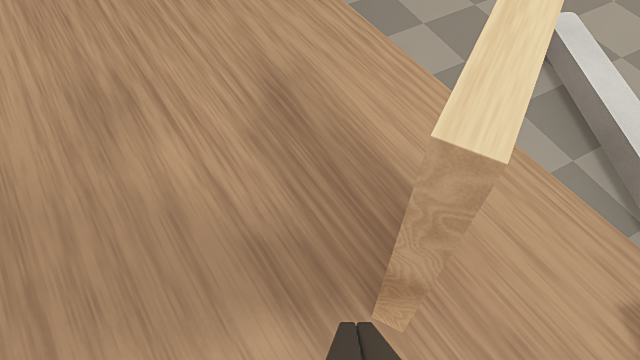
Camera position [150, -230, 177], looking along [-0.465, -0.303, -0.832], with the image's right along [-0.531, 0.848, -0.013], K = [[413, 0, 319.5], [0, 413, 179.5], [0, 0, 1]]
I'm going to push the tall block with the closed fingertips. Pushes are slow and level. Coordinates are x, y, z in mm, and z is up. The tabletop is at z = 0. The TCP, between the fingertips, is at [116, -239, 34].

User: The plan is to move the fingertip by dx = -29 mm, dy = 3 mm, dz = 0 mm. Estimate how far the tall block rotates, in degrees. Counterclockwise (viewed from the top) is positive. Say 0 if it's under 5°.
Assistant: 0

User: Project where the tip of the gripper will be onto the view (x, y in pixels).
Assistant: [401, 270]

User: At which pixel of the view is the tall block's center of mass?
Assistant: [441, 201]

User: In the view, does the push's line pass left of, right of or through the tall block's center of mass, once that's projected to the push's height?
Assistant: Through it

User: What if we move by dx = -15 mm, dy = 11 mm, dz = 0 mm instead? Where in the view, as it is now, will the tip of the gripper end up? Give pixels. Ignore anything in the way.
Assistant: [405, 315]

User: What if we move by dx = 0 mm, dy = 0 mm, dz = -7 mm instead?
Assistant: [354, 341]

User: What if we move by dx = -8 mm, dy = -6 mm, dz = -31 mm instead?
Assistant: [349, 329]

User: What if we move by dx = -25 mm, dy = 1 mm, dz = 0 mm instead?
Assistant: [391, 276]

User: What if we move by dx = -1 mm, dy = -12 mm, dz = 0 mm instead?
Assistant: [326, 314]
